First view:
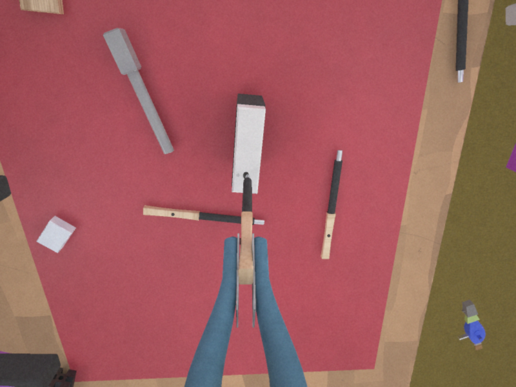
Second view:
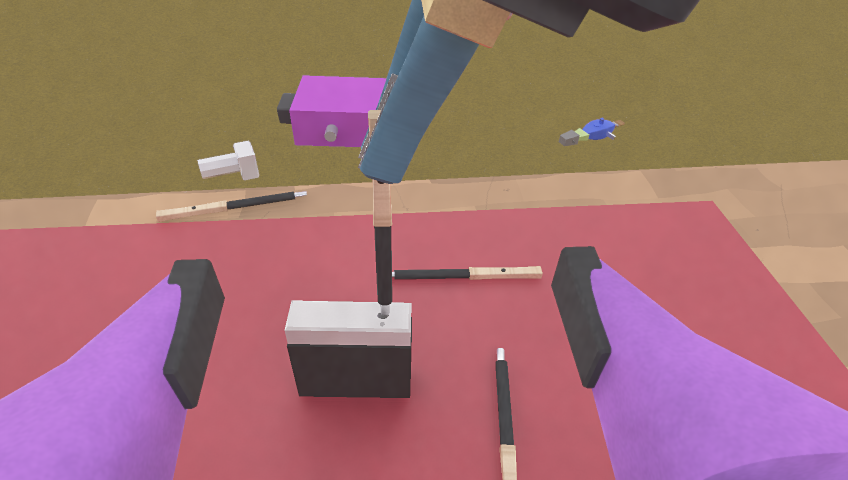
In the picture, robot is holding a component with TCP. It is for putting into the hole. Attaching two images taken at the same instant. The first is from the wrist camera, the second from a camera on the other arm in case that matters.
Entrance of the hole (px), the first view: (245, 175)
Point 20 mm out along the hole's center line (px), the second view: (381, 282)
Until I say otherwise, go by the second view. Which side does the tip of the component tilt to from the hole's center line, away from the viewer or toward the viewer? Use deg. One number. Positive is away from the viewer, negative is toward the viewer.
1.1
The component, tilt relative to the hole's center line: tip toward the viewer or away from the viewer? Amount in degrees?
1.1° away
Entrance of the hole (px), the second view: (382, 315)
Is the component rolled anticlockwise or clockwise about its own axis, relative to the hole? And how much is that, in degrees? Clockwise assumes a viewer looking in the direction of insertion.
Unclear from this view: somewhere between 9.0° clockwise and 22.0° anticlockwise. A closer look or another angle would help.
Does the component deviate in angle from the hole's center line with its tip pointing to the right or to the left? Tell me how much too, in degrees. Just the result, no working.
0.1° right
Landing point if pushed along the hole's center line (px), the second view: (385, 313)
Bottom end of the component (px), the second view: (385, 313)
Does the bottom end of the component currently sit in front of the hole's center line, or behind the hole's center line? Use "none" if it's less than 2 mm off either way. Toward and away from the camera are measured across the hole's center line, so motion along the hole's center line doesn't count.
none
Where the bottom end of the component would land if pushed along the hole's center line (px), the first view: (247, 177)
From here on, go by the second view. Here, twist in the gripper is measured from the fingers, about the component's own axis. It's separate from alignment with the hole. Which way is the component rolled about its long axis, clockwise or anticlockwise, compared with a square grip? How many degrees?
Unclear from this view: somewhere between 14.0° clockwise and 17.0° anticlockwise. A closer look or another angle would help.
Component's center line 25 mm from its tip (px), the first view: (247, 194)
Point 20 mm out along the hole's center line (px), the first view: (246, 188)
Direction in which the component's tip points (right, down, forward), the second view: [-0.03, 0.72, 0.69]
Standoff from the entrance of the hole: 0.2 mm
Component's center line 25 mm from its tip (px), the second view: (384, 272)
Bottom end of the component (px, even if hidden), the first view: (247, 177)
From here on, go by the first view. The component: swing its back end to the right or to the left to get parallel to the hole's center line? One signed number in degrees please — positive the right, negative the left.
1.1
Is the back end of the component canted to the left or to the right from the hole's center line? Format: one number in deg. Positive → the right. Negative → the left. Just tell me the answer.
-1.1
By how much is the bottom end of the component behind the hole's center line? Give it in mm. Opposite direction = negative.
1.1
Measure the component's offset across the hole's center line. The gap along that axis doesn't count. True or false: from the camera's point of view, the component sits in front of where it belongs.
False
